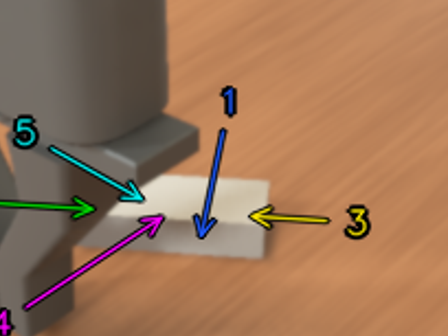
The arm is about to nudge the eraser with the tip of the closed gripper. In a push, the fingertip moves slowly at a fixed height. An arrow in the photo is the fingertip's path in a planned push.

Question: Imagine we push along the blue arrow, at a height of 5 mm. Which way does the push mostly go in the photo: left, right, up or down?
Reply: down

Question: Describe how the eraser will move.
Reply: It slides, and turns clockwise by about 35° (seen from above).
